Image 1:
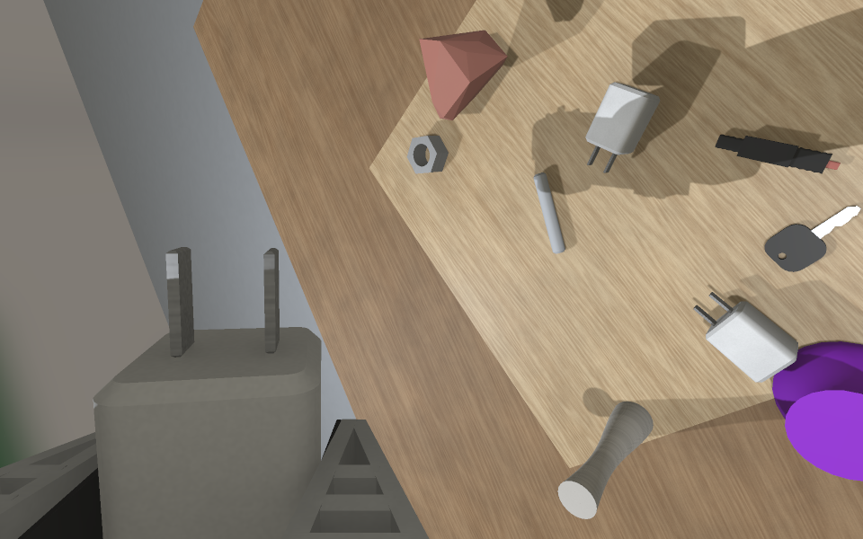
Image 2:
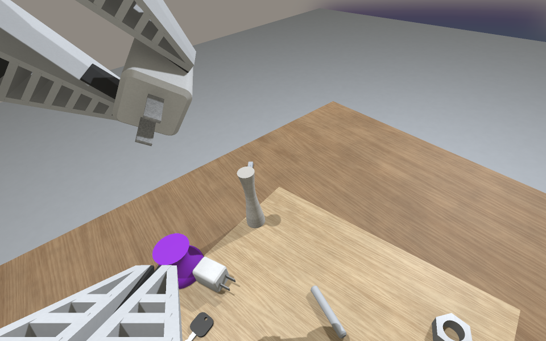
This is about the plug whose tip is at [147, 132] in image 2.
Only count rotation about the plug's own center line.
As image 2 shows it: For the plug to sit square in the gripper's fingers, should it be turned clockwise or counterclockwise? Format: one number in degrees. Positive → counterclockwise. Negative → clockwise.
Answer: -14
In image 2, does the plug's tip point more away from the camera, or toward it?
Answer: toward
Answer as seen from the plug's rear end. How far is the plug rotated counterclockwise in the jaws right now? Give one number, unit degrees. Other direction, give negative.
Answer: -14
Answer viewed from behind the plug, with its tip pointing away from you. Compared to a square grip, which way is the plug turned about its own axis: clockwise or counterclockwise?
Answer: clockwise
